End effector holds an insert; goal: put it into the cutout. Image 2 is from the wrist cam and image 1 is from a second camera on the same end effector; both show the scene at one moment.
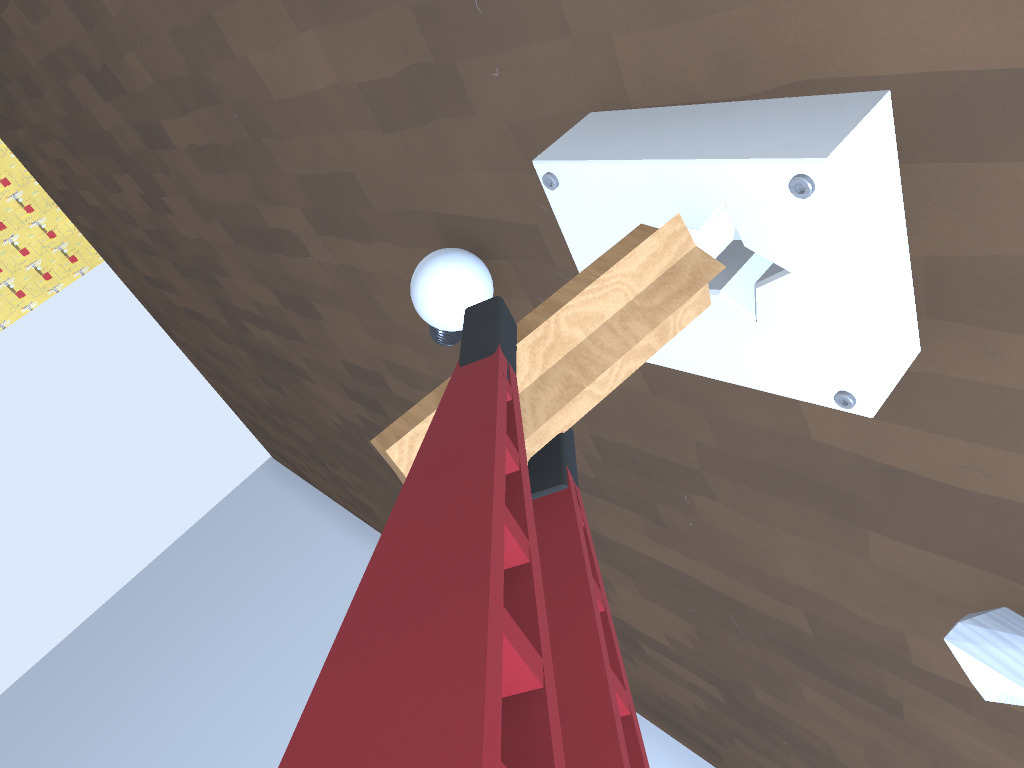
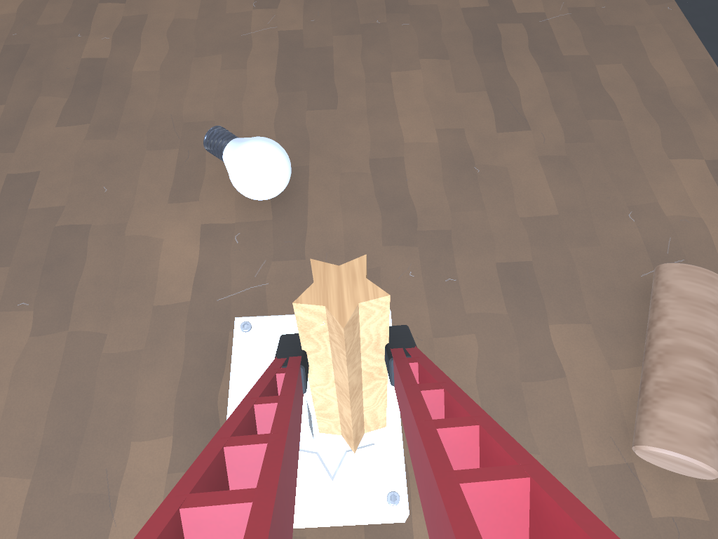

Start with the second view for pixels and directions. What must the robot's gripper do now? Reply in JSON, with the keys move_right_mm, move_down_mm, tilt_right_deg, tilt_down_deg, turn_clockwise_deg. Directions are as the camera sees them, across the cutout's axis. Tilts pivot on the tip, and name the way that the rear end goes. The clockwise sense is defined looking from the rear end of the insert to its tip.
{"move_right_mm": -8.4, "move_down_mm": 2.1, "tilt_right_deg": 1, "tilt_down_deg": 9, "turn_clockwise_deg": 2}
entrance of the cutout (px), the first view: (720, 264)
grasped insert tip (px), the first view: (683, 257)
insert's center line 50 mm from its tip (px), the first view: (523, 391)
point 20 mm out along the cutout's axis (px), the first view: (672, 315)
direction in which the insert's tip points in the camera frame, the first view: [0.74, -0.62, 0.26]
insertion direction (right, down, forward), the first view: [0.66, -0.65, 0.38]
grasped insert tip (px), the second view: (352, 419)
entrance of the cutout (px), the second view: (331, 431)
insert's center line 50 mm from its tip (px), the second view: (346, 349)
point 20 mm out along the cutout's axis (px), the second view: (328, 417)
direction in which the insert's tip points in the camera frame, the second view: [0.03, 0.65, 0.76]
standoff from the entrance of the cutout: 9.3 mm
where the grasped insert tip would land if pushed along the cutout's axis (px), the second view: (352, 426)
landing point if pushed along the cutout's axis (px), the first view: (705, 234)
